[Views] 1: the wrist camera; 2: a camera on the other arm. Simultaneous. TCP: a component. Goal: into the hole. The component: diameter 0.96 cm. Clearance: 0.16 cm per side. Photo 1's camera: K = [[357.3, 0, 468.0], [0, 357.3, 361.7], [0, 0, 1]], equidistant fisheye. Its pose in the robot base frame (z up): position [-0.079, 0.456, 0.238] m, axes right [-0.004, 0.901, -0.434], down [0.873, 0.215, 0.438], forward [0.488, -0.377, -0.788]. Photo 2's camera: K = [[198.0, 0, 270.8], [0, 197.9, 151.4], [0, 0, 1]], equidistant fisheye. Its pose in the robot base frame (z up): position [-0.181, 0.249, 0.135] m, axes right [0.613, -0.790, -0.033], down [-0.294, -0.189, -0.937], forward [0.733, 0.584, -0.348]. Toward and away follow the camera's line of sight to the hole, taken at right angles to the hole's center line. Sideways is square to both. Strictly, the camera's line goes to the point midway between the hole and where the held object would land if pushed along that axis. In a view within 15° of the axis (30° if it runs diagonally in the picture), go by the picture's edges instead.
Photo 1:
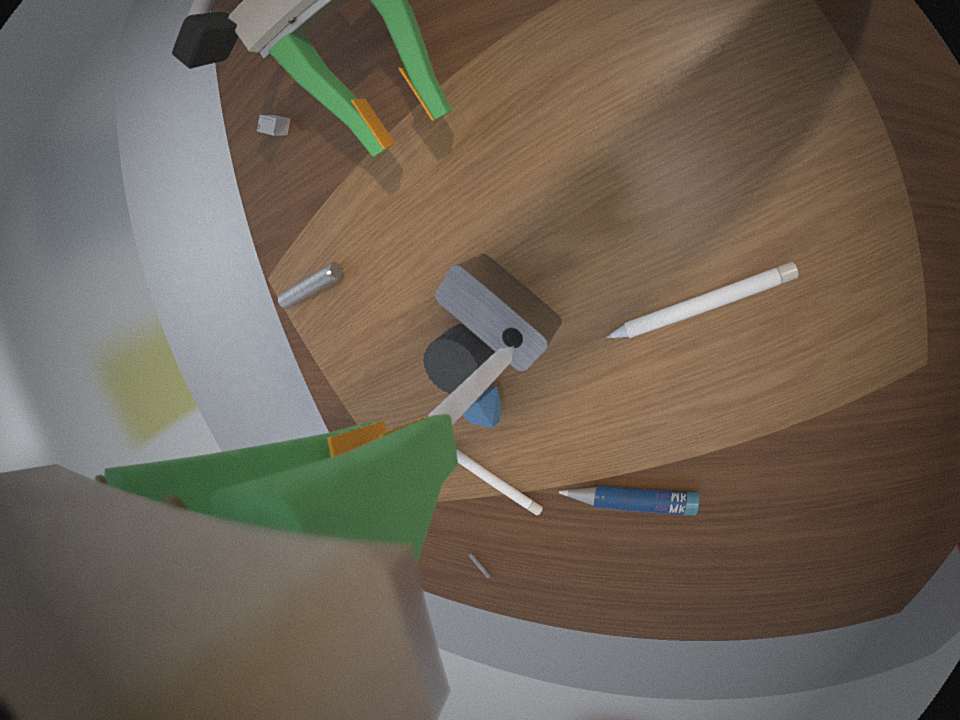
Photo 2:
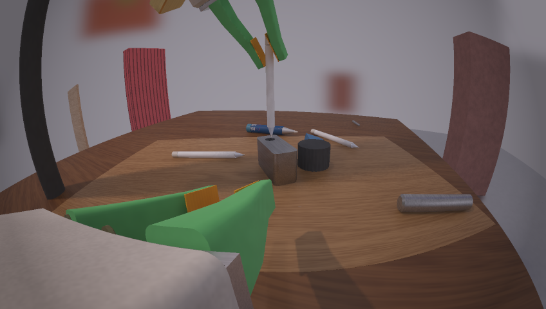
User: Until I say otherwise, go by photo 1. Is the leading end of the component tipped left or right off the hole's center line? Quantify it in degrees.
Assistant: right, 3 deg

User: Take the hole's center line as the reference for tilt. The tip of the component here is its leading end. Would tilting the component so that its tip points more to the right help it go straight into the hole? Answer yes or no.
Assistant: no

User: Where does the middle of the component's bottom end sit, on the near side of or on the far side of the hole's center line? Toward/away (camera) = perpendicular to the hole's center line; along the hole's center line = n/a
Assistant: far side

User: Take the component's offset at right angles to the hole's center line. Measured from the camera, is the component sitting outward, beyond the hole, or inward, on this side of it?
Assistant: Outward
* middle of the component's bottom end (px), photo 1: [513, 347]
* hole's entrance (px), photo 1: [512, 338]
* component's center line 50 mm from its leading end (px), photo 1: [473, 387]
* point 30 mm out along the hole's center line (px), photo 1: [492, 361]
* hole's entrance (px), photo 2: [270, 139]
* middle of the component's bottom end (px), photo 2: [271, 137]
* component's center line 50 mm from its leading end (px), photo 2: [270, 98]
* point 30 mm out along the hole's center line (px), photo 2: [269, 116]
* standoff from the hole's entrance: 1.5 mm
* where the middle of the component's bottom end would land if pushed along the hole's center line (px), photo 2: [271, 138]
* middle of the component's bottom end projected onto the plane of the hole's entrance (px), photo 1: [514, 345]
